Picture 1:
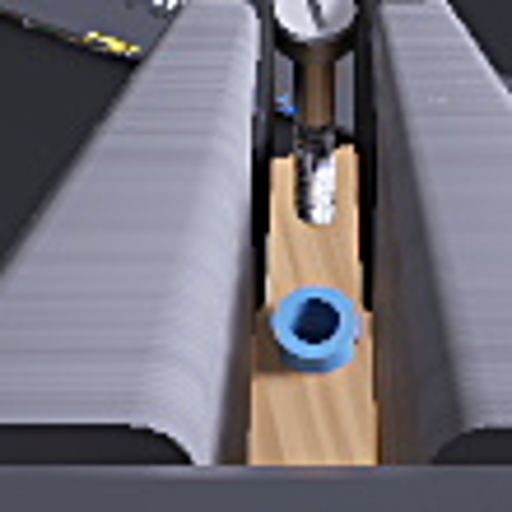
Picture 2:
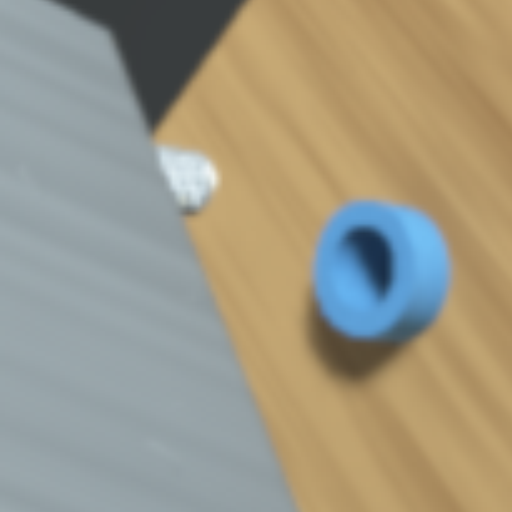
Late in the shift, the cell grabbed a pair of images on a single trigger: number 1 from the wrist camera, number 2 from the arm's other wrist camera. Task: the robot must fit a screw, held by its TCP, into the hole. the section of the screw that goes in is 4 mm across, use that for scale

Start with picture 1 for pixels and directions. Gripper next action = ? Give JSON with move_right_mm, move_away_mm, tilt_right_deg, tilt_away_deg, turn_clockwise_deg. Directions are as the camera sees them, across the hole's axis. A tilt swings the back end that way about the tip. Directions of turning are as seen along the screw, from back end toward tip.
{"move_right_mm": 0.1, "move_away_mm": -4.1, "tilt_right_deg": 0, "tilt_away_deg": 0, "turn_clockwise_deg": 0}
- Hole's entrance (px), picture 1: x=314, y=320
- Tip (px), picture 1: x=313, y=209
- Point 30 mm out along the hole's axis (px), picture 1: x=315, y=130
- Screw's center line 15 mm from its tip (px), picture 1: x=314, y=108
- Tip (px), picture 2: x=193, y=184
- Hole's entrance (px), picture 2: x=362, y=267
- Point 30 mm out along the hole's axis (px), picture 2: x=4, y=201
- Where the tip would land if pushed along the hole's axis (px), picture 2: x=338, y=213
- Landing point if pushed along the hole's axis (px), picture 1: x=313, y=286
